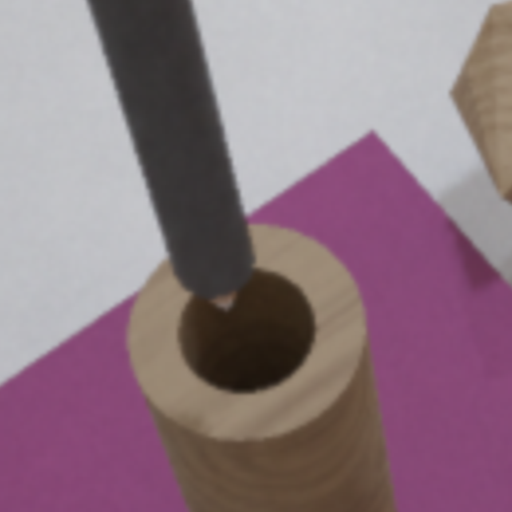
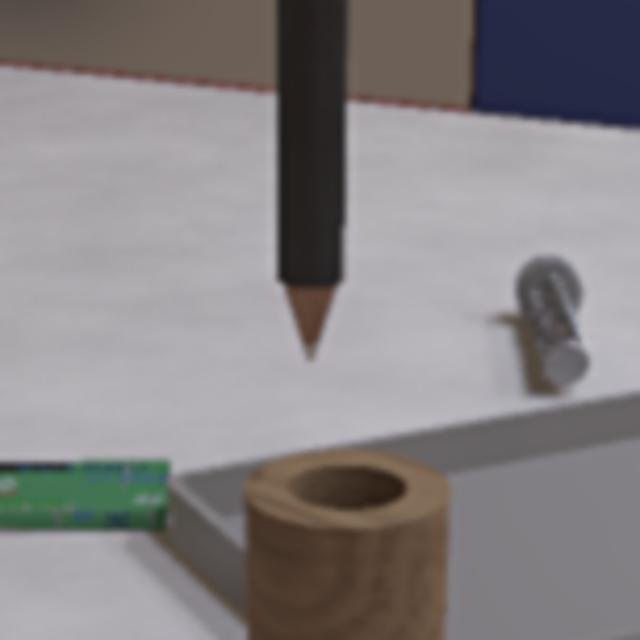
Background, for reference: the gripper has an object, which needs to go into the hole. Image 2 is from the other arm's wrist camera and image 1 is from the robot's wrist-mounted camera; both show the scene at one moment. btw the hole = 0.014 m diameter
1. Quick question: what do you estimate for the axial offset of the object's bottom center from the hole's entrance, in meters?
0.0157
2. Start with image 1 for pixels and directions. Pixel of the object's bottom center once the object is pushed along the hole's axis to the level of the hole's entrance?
(244, 370)
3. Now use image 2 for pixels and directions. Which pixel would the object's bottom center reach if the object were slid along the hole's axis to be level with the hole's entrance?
(309, 489)
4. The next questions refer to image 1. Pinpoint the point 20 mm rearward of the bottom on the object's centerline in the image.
(198, 208)
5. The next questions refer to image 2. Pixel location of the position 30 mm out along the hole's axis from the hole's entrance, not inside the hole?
(351, 235)
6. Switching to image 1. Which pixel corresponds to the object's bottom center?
(226, 304)
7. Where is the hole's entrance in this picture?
(246, 330)
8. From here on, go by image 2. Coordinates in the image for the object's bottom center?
(310, 361)
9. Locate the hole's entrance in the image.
(347, 486)
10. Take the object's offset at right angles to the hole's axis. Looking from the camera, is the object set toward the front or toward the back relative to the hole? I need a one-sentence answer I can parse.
It is set toward the front.
